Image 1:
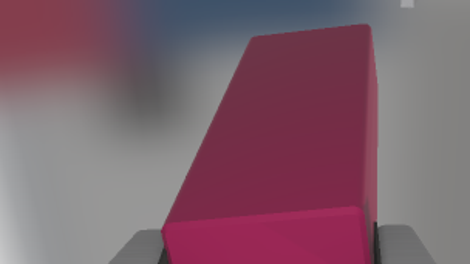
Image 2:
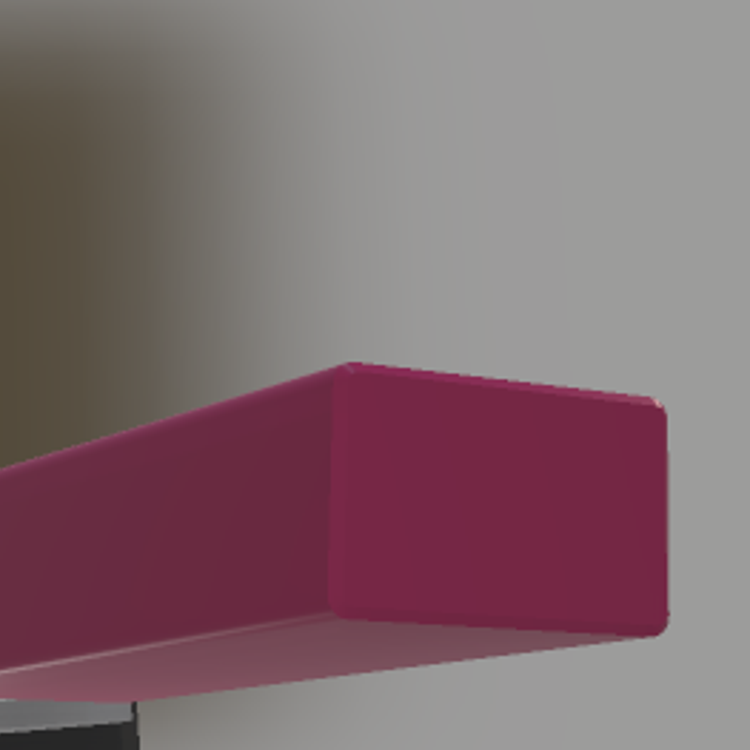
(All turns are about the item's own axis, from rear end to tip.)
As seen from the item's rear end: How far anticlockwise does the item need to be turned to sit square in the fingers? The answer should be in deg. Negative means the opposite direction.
-6.3
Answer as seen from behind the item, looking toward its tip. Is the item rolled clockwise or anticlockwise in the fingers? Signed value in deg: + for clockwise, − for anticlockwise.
-6.3
